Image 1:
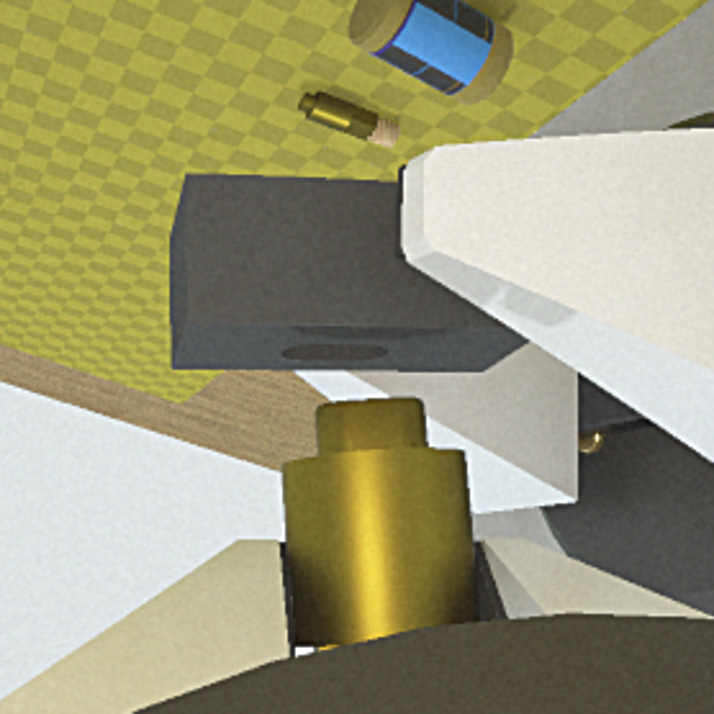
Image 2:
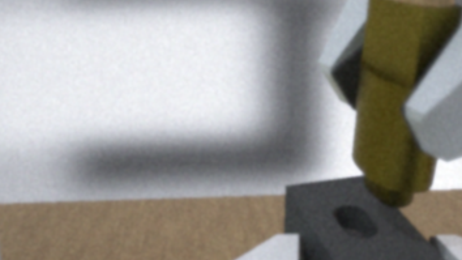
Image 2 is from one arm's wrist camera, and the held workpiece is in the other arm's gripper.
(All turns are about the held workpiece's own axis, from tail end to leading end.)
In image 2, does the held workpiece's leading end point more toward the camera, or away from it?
away
